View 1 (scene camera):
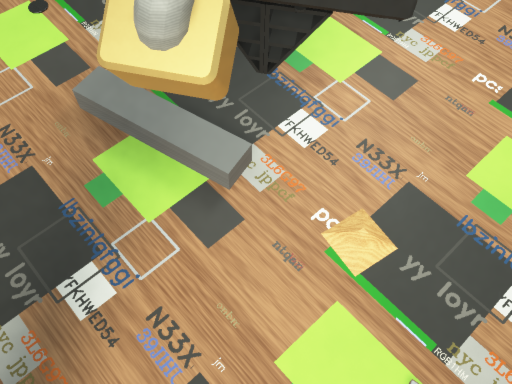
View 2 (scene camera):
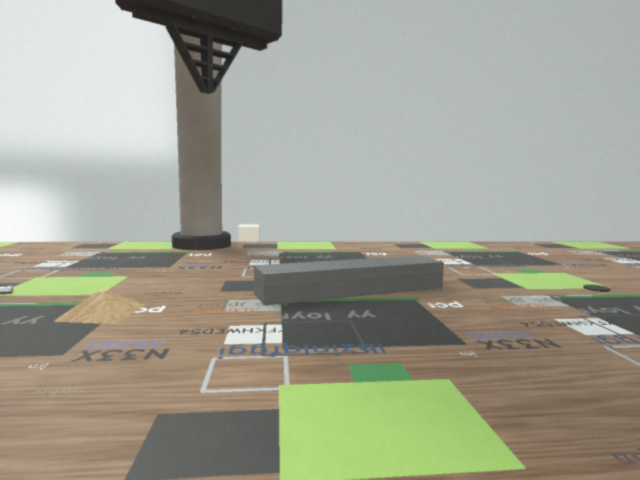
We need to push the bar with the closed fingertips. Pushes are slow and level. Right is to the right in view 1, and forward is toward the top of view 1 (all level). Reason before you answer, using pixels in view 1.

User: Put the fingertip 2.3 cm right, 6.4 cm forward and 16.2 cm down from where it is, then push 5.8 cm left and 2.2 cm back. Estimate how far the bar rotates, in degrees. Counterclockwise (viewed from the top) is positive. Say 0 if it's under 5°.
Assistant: Center of mass: (161, 124)
Path: (283, 147) to (220, 166)
Looking along the push, its line passes 6.7 cm left of the center of mass.
Pushing on the left turns it clockwise.
Answer: -14
